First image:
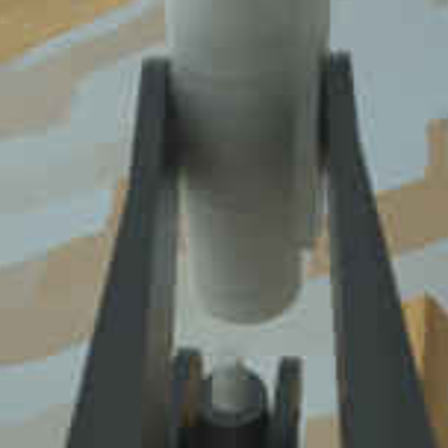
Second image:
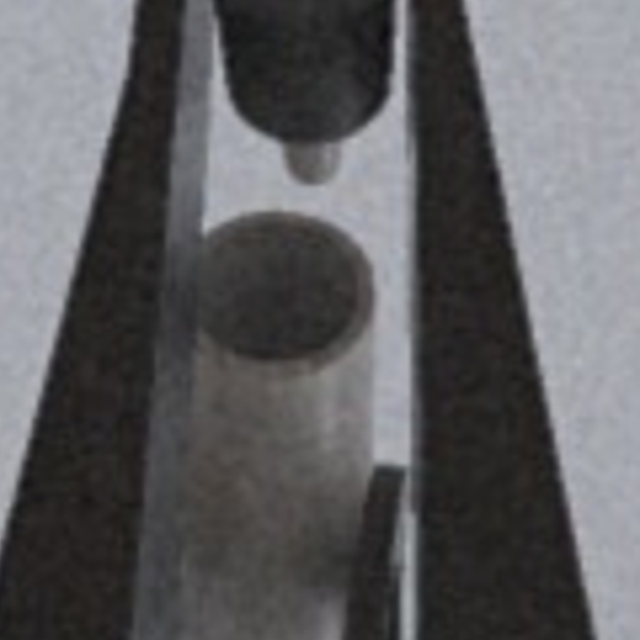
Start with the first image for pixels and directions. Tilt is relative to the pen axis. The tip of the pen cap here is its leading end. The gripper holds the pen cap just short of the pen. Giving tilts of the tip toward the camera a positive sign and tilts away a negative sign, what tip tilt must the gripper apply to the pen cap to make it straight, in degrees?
+3°
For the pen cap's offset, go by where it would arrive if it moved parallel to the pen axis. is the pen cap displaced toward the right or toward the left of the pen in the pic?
toward the right
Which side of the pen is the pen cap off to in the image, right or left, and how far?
Right, 3 mm
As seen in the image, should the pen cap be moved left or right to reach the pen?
Left
